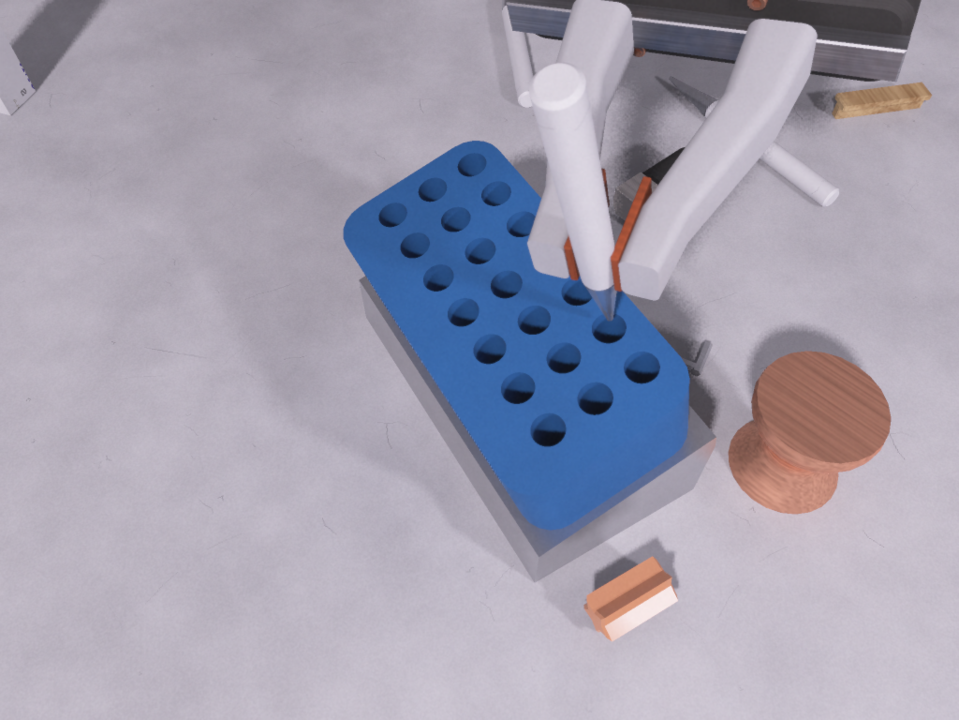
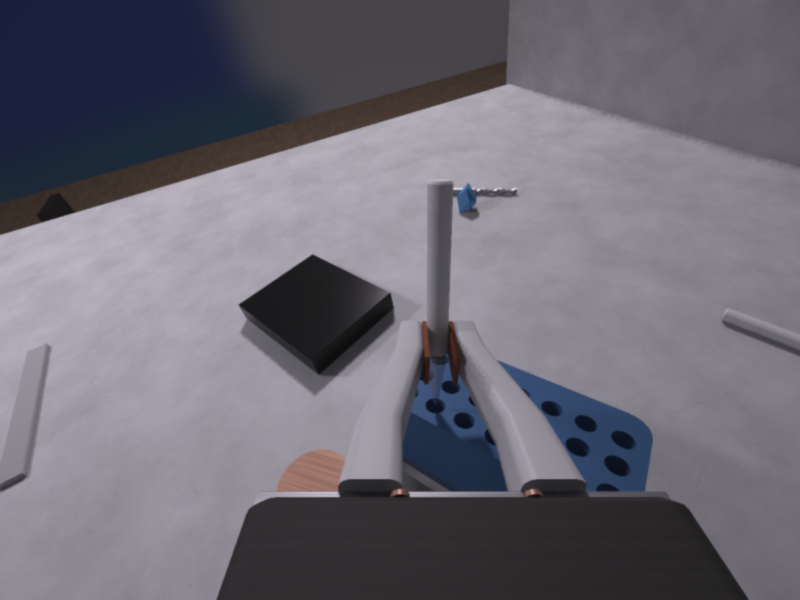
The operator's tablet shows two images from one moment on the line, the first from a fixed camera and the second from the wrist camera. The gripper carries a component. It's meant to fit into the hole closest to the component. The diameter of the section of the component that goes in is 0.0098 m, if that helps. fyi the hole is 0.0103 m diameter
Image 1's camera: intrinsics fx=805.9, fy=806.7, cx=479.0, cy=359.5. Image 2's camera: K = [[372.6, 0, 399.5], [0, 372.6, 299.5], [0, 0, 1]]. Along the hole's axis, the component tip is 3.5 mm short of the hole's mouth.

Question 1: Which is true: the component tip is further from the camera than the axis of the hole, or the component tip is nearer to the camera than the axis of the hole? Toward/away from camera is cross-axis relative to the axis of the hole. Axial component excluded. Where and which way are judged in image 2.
nearer
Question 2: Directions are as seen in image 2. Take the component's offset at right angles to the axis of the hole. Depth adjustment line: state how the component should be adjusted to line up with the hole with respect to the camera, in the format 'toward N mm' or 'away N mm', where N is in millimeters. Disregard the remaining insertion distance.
away 1.5 mm
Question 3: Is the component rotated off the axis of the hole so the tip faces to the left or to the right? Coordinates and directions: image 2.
right
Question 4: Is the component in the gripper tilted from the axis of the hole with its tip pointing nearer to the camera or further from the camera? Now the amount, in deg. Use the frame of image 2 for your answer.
6 degrees nearer
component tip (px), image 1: [609, 318]
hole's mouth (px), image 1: [608, 328]
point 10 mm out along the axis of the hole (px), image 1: [606, 311]
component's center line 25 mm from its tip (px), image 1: [601, 282]
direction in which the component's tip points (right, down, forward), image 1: [0.23, 0.33, 0.91]
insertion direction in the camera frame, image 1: [0.22, 0.44, 0.87]
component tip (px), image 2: [435, 403]
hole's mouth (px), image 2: [435, 405]
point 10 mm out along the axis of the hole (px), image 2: [436, 391]
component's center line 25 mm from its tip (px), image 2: [436, 361]
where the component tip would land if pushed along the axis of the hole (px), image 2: [435, 408]
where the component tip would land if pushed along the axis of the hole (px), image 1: [610, 323]
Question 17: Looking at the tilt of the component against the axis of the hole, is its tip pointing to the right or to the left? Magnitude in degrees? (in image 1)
2 degrees right
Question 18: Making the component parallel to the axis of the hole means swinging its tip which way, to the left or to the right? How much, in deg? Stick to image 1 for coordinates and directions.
2 degrees left
